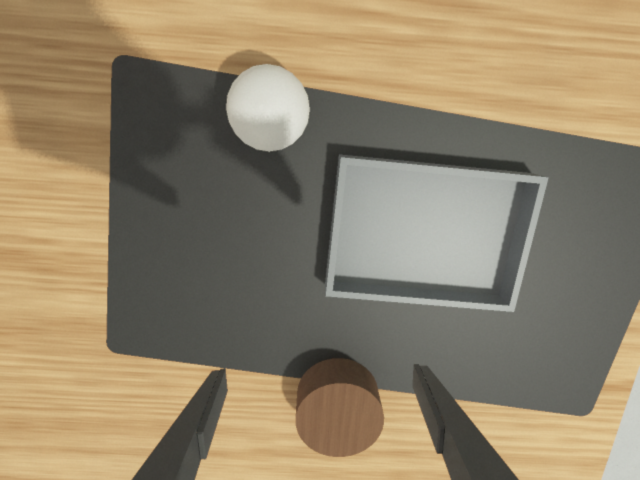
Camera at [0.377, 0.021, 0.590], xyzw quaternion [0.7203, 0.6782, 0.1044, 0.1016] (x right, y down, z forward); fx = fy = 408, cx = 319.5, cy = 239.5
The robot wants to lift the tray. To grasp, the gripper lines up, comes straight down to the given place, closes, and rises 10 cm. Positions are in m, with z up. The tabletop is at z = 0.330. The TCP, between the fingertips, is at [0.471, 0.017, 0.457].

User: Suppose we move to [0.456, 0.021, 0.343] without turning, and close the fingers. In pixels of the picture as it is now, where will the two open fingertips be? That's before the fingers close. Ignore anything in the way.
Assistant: [267, 248] and [377, 246]

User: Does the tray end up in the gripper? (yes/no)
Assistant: yes

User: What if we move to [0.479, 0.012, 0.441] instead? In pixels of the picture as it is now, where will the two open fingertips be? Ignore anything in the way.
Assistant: [225, 373] and [391, 369]

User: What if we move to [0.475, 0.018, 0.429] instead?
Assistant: [241, 349] and [398, 345]

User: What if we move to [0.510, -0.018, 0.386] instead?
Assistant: [199, 364] and [321, 361]

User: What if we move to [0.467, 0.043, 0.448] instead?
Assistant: [294, 353] and [470, 349]
